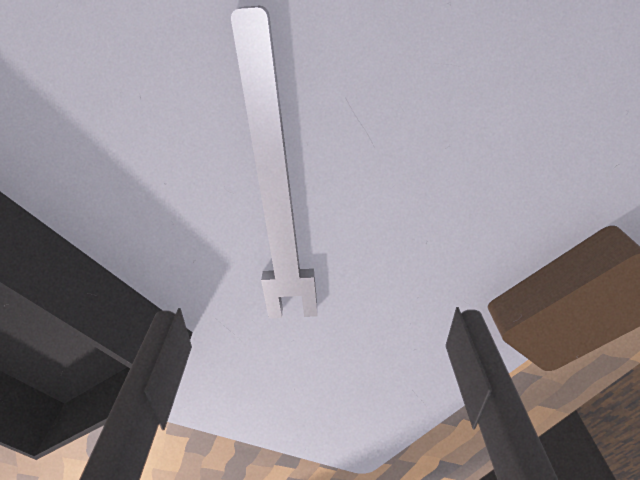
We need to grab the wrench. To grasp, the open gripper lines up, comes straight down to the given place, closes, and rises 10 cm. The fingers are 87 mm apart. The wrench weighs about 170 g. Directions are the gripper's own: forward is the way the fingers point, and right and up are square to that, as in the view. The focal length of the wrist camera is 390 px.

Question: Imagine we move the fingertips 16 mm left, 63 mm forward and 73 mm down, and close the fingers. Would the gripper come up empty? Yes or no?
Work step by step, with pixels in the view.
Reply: Open fingertips: [214, 331] and [367, 331]
Their height above the table: 28 mm
Way in: clear.
Between the pads: nothing. They close 19 mm short of it.
Answer: Yes

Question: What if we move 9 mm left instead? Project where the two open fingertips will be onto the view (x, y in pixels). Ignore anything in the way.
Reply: [159, 328] and [423, 327]

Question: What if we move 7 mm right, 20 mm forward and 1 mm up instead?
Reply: [219, 285] and [454, 284]

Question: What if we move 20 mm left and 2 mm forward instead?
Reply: [130, 322] and [389, 321]

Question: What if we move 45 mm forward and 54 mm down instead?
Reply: [232, 333] and [405, 333]

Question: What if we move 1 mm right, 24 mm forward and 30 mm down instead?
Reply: [217, 333] and [422, 333]

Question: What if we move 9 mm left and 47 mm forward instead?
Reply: [196, 244] and [399, 243]

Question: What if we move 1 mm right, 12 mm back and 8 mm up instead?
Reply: [172, 339] and [469, 338]
